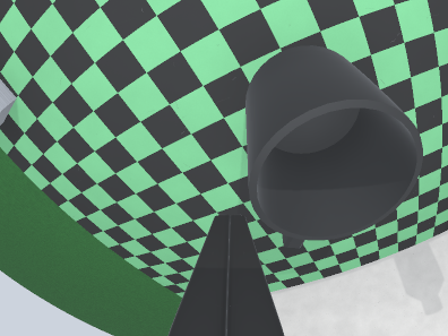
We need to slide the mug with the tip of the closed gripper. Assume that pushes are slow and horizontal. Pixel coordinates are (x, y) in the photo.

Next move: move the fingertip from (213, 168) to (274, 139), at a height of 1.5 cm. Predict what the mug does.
It slides along with almost no turn.
